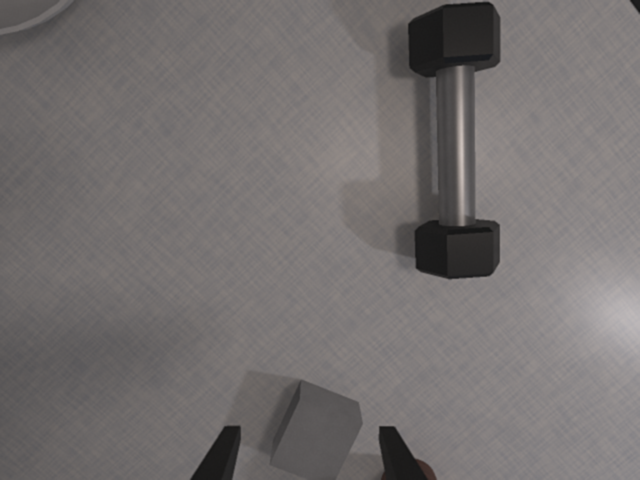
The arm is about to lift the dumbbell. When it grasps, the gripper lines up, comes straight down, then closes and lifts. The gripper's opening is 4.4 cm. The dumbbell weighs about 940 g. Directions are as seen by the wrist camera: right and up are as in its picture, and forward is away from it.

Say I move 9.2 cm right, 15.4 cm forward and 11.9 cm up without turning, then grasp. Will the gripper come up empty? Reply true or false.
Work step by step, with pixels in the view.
Open fingertips: (419, 153) and (484, 153)
Their height above the table: 2.3 cm
Way in: clear.
The fingers overlap it by 1.4 cm from their tips.
Width at the pads: 2.4 cm
Once gripped, the pads press on it about 5° from head-on.
Weight: about 940 g
Center of mass: (456, 148), 0.3 cm horizontally from the middle of where it's gripped
The pads can hold that.
Answer: false
